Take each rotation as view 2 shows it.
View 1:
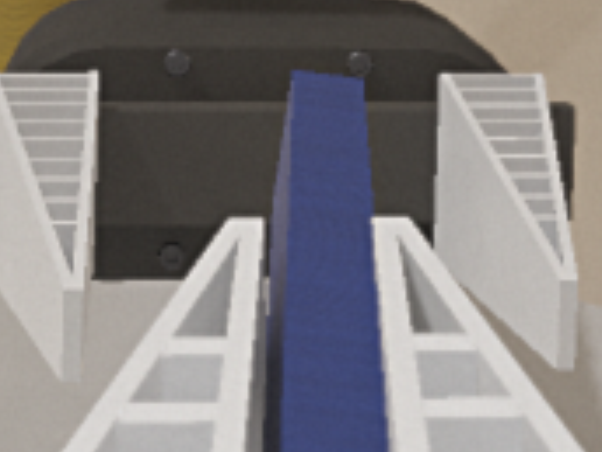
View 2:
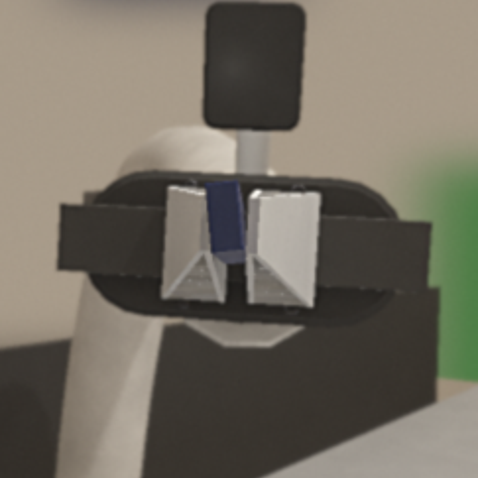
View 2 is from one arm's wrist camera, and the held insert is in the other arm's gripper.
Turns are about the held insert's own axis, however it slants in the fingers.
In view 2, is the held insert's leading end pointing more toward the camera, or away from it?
Toward

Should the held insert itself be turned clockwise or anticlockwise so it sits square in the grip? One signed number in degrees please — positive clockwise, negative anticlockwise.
9
